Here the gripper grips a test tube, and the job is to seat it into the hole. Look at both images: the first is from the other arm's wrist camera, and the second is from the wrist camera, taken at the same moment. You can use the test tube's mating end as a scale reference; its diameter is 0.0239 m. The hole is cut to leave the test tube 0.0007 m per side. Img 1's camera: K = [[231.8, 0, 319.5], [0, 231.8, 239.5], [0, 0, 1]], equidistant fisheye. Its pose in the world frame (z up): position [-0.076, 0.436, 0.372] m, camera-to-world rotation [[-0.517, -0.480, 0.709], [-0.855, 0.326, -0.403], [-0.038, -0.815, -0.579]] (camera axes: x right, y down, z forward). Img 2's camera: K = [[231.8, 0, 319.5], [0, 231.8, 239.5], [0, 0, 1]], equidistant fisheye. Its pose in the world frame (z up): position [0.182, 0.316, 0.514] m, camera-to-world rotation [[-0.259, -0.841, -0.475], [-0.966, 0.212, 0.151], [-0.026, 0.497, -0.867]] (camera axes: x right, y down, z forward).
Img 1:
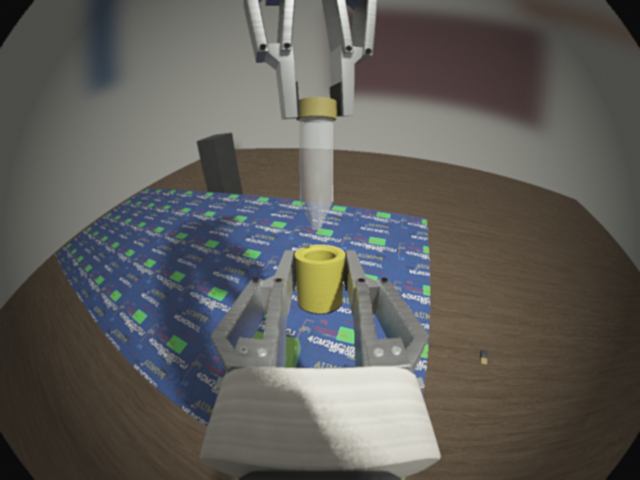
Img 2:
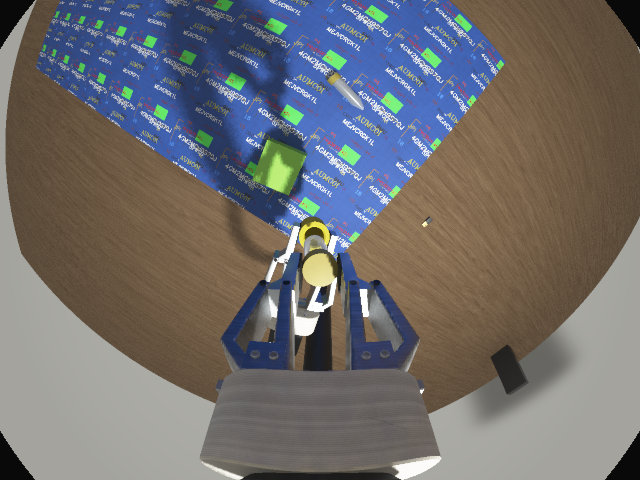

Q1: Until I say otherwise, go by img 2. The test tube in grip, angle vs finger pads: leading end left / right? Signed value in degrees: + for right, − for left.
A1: -5

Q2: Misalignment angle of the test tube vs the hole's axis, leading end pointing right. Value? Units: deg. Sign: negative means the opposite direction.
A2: 0
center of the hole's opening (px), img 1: [320, 253]
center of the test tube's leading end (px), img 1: [316, 229]
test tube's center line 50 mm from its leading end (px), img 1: [316, 161]
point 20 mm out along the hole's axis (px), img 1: [320, 228]
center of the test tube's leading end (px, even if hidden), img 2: [313, 240]
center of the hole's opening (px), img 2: [314, 236]
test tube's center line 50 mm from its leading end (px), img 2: [316, 253]
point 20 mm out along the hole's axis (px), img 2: [315, 240]
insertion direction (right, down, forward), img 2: [-0.09, -0.25, 0.96]
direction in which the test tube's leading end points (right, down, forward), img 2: [-0.09, -0.25, 0.96]
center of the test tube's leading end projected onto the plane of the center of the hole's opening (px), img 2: [312, 236]
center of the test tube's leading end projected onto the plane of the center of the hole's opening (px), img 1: [316, 253]
